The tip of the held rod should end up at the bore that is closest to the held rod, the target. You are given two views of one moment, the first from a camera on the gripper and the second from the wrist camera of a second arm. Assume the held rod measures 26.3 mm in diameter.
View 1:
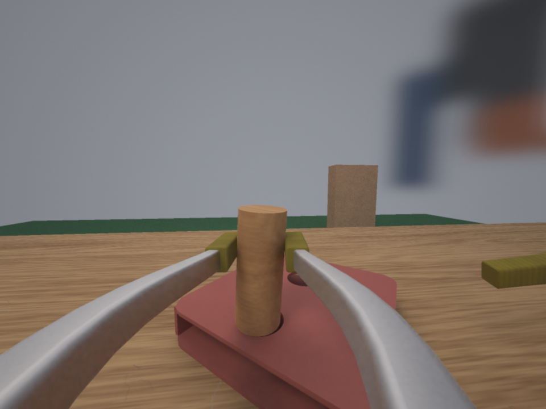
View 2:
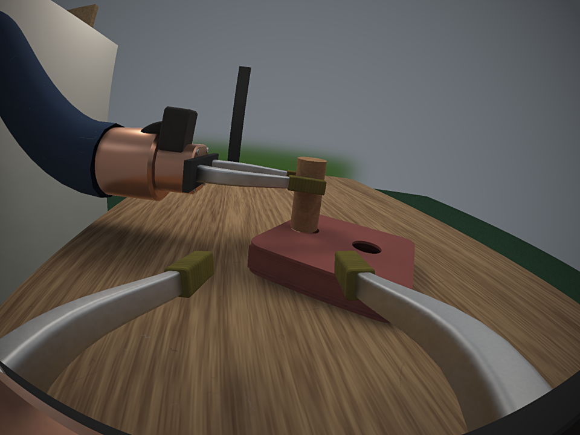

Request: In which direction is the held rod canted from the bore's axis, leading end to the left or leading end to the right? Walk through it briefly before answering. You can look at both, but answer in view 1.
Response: Leading end at (257, 318)
50 mm back along its center line: (261, 236)
If it were straight, that would be at (257, 235)
The difference has a component of 4.4 px to the right
At about 1.81 px/mm, that's 4.4 / 1.81 = 2.4 mm
Its top leans asin(2.4 / 50) = 3° that way, so its leading end points to the left
Answer: Left
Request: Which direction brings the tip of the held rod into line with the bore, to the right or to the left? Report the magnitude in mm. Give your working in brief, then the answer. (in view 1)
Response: Leading end at (257, 318), bore at (260, 319)
Gap along the axis ≈ 1.0 mm
Pushed straight in, it lands at (257, 320)
Its miss has a component of 2.5 px to the left
Scale that way ≈ 1.7 px/mm
Offset = 2.5 / 1.7 = 1.5 mm
Answer: 1.5 mm right
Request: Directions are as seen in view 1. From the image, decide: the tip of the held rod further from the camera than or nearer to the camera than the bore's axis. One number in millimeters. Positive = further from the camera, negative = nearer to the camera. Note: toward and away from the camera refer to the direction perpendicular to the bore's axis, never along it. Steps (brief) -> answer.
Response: View 1: leading end at (257, 318), bore at (260, 319)
View 2: leading end at (303, 226), bore at (305, 228)
Let g be the gap along the axis, d the offset away from view 1's camera, and s the offset to the right in view 1
s ≈ -1.5 mm
In view 1 it looks 0.3 mm out along the axis: 0.81 g + 0.58 d = 0.3
In view 2 it looks -1.4 mm across the axis (right is positive): 0.96 d + 0.28 s = -1.4
Solving: g = 1.1 mm, d = -1.0 mm
Answer: -1.0
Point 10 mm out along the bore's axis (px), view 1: (260, 303)
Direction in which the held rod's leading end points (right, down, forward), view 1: [-0.05, 0.99, 0.14]
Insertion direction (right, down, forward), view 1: [0.00, 1.00, 0.10]
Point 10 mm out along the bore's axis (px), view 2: (306, 218)
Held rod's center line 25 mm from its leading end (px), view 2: (307, 202)
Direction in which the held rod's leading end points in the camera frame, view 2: [-0.09, 0.93, 0.35]
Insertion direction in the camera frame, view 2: [-0.13, 0.95, 0.29]
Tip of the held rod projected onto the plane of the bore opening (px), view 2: (303, 227)
